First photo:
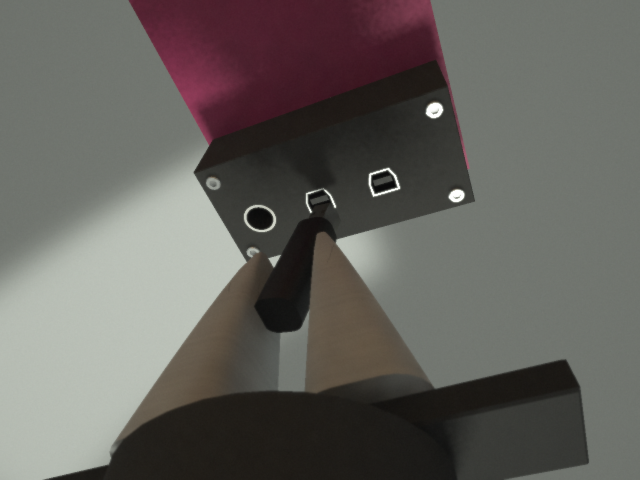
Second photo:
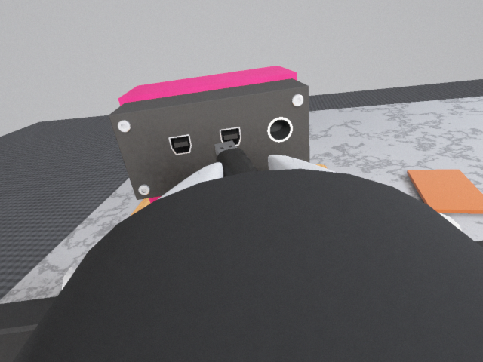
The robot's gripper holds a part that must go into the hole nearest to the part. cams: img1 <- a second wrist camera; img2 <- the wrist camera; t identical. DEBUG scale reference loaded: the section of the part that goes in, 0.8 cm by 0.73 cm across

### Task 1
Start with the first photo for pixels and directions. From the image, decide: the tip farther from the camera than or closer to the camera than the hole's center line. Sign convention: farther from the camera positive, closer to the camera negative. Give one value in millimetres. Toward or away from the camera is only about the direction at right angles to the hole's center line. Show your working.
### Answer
The first photo: tip at [326, 213], hole at [319, 200]
The second photo: tip at [224, 149], hole at [230, 137]
Let g be the gap along the axis, d the offset away from the first photo's camera, and s the offset to the right in the first photo
s ≈ 2.9 mm
In the first photo it looks 3.7 mm out along the axis: 0.52 g + 0.85 d - 0.01 s = 3.7
In the second photo it looks 4.5 mm out along the axis: 0.31 g - 0.81 d - 0.5 s = 4.5
Solving: g = 11.8 mm, d = -2.8 mm
Final answer: -2.8

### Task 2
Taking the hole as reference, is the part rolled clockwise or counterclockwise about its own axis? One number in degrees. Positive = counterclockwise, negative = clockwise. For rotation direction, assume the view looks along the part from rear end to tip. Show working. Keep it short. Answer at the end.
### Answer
Across its tip, its midline runs from [315, 215] to [337, 210]
Matched to the hole, that would run from [315, 215] to [337, 211]
So it's rolled about 0°
Final answer: 0
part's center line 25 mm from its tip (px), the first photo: [305, 256]
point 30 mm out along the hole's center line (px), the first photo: [312, 252]
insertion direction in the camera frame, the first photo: [0.07, -0.59, 0.81]
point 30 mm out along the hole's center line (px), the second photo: [236, 161]
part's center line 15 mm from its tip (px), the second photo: [233, 164]
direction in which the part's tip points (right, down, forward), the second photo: [-0.28, -0.48, 0.83]
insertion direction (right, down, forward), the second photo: [-0.11, -0.44, 0.89]
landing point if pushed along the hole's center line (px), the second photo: [223, 141]
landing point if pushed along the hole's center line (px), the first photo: [328, 194]

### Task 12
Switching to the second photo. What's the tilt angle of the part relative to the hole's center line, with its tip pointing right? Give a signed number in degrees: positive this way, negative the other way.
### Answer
-9

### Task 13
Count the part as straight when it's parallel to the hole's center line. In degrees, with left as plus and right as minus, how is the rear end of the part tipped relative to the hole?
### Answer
-9°

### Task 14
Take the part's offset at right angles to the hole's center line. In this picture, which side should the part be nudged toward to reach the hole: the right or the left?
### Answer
It should be nudged toward the right.

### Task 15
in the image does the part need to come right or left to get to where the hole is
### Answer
right

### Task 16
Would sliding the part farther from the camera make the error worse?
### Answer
Yes

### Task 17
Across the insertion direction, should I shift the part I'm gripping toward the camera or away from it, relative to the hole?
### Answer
I should shift it toward the camera.
